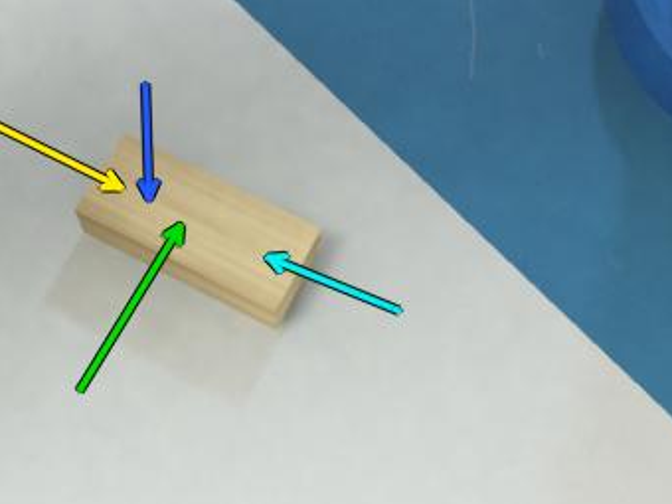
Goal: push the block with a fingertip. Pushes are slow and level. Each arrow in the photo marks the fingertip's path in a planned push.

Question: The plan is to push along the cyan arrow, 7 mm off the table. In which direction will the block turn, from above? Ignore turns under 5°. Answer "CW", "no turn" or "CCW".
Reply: no turn
